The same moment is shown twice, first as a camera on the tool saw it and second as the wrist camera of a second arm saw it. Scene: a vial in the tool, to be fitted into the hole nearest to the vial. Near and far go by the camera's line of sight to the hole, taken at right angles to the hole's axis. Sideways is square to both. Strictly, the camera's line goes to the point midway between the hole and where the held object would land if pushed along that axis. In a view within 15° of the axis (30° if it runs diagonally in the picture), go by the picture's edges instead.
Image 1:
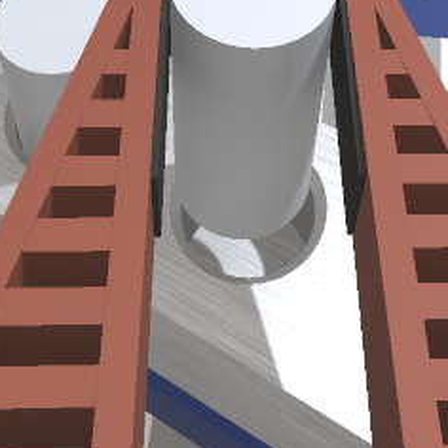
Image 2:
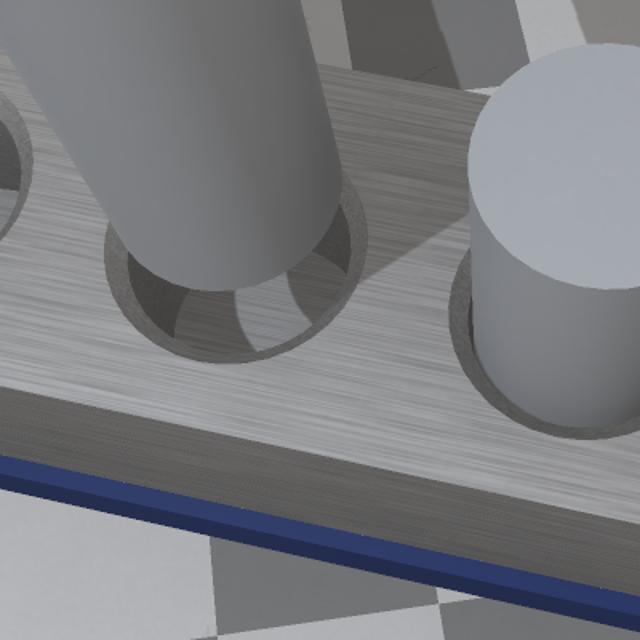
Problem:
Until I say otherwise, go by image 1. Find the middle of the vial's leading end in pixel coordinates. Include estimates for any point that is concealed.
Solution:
[242, 176]

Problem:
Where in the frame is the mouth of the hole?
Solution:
[248, 203]

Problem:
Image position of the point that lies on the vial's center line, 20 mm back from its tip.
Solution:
[246, 107]

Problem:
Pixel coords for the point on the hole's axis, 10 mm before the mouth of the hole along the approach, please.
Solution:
[248, 173]

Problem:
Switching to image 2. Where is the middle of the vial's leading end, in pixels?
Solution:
[227, 189]

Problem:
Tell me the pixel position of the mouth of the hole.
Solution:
[235, 241]

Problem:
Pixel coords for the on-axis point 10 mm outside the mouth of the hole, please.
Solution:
[216, 191]

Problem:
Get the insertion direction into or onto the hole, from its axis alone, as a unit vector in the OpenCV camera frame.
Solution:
[0.03, 0.31, 0.95]

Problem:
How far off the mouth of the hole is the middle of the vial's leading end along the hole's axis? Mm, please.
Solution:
9.5 mm

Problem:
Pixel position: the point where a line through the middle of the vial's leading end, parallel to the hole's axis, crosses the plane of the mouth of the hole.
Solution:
[245, 237]

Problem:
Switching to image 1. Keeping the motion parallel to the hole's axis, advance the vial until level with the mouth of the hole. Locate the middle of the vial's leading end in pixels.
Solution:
[242, 204]

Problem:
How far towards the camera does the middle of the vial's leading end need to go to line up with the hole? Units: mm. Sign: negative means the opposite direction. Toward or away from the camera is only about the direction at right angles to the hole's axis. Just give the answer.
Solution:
-0.2

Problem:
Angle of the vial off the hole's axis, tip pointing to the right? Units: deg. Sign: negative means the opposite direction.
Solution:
-1
